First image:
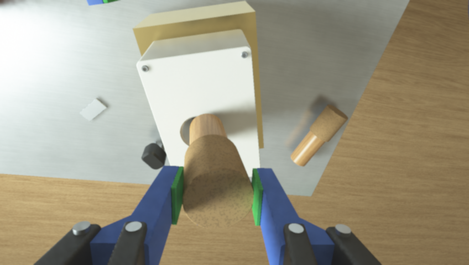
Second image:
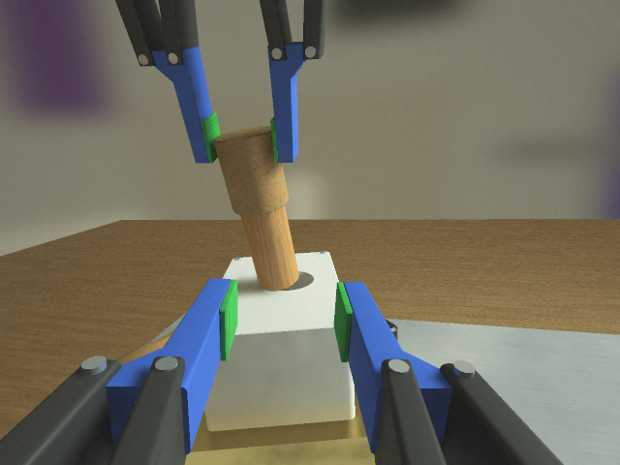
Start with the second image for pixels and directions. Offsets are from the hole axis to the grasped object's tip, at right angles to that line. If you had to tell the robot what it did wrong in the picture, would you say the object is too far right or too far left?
I'd say it's too far left.

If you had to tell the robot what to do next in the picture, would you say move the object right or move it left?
I'd say move it right.

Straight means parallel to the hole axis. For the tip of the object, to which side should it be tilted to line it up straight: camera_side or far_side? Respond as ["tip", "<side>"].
["tip", "camera_side"]

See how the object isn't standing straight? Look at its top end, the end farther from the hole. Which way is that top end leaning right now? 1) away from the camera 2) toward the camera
2

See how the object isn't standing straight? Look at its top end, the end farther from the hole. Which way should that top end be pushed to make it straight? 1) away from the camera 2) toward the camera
1

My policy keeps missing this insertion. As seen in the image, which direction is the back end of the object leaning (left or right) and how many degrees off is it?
Left, 7.0 degrees

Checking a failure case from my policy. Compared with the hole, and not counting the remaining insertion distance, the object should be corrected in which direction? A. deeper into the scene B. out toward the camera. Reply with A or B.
A
